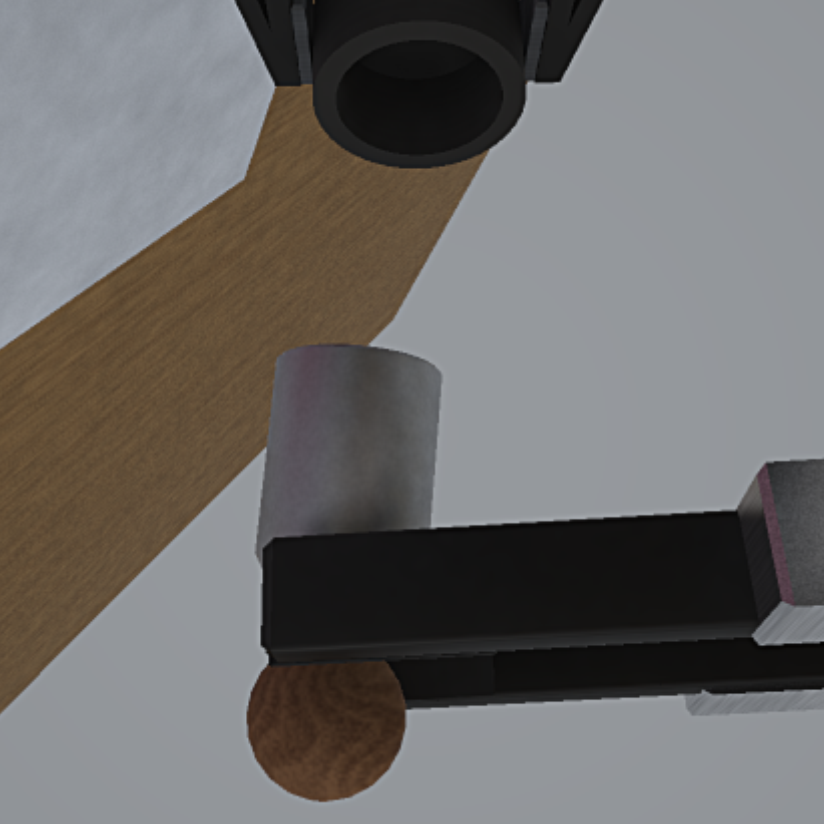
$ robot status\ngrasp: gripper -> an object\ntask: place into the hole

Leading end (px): [359, 367]
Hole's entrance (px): [419, 101]
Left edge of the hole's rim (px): [335, 102]
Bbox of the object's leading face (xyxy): [280, 343, 438, 387]
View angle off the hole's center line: 49°
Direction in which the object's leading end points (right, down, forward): [0.08, -0.98, 0.20]
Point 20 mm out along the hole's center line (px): [423, 209]
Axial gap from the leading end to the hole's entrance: 41.6 mm
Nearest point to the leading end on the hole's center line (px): [427, 339]
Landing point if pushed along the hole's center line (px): [358, 137]
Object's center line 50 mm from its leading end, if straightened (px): [361, 719]
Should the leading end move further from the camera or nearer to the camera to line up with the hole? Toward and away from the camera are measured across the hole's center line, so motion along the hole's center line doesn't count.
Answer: Nearer
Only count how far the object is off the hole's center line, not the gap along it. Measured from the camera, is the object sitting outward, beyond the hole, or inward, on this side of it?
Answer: Outward
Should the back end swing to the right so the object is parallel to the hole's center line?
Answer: Yes
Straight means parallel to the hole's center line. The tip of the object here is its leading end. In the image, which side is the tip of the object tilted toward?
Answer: Right
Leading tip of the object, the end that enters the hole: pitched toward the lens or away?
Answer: Toward the lens
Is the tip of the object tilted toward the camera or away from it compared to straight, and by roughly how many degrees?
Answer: Toward the camera, 12°
